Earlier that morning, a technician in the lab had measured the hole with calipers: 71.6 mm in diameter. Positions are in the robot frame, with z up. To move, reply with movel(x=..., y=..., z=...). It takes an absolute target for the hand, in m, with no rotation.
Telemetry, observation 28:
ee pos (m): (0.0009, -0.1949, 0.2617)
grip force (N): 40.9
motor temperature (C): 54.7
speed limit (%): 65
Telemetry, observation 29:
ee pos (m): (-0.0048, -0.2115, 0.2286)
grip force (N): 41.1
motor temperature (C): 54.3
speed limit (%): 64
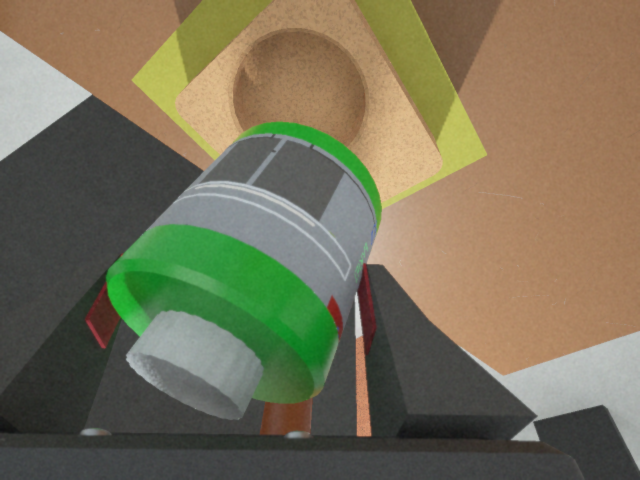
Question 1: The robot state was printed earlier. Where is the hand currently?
(-0.0048, -0.2115, 0.2286)
